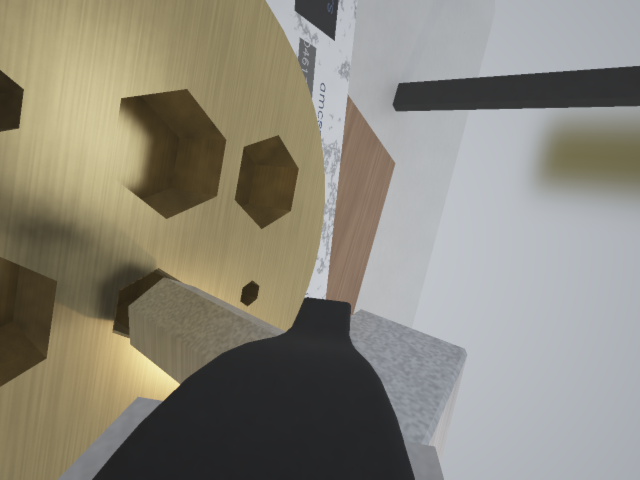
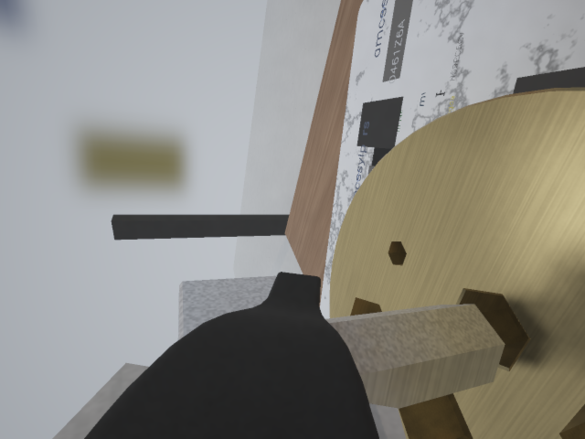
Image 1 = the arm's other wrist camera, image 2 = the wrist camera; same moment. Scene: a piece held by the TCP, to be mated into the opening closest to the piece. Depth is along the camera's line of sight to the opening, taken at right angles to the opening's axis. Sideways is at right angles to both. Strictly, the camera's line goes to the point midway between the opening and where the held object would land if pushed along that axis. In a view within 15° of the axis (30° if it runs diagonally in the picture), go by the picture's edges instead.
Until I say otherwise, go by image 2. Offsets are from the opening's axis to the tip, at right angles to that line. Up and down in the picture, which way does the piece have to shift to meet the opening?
Up

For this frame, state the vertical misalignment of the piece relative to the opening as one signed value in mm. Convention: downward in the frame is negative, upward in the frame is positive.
-3.3 mm

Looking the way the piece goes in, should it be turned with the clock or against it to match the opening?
With it
